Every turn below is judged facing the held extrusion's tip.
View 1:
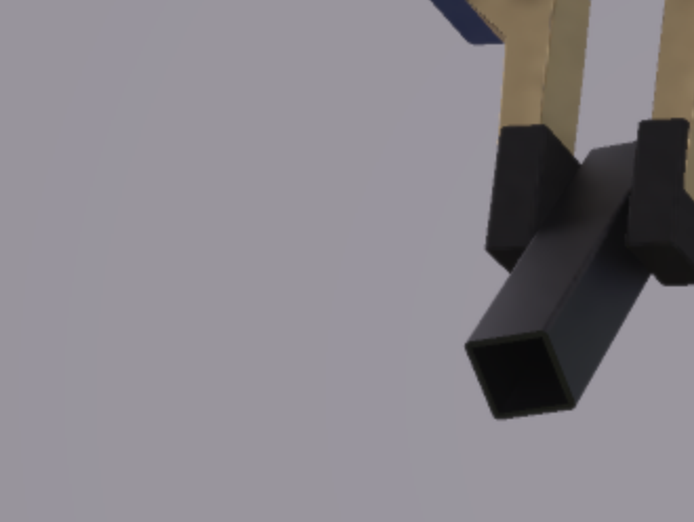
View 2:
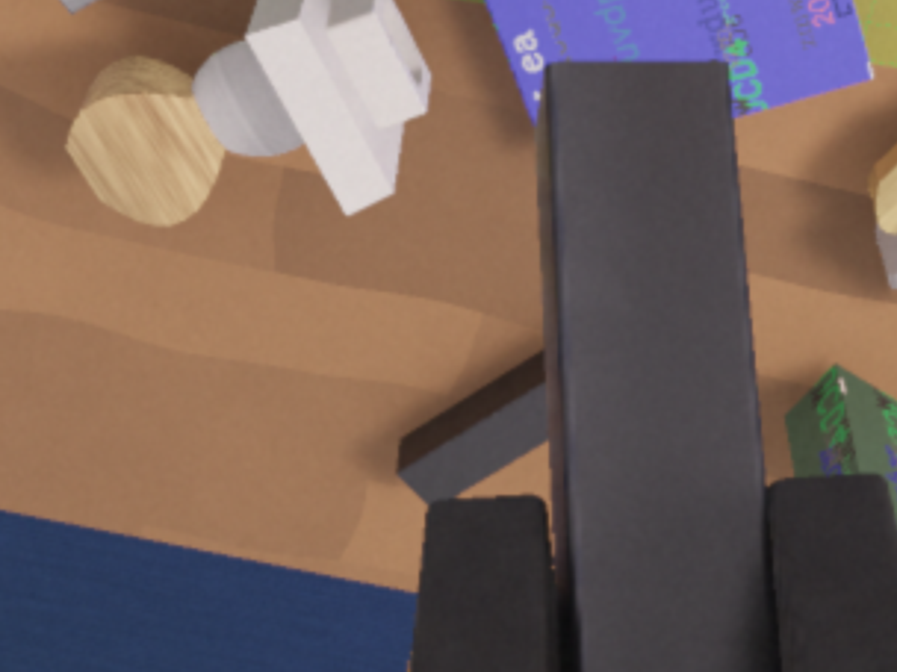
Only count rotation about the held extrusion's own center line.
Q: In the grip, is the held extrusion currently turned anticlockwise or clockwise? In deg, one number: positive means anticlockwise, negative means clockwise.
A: 8
